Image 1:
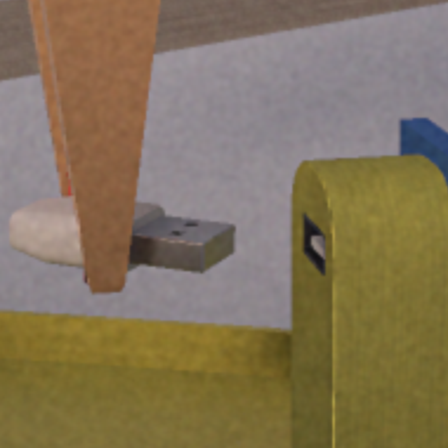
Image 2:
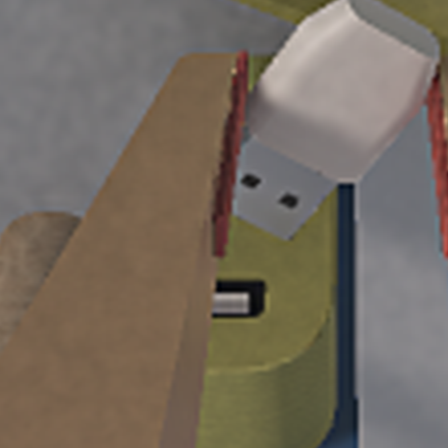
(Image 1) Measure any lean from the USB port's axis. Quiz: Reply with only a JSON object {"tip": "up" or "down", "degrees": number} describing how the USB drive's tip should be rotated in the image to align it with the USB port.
{"tip": "up", "degrees": 10}
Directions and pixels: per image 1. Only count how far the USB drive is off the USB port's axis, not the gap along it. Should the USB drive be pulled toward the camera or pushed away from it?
pulled
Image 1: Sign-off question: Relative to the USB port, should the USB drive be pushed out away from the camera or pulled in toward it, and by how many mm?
In toward the camera, 5.3 mm
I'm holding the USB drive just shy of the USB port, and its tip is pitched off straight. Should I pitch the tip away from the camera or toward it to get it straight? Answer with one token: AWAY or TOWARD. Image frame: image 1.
AWAY
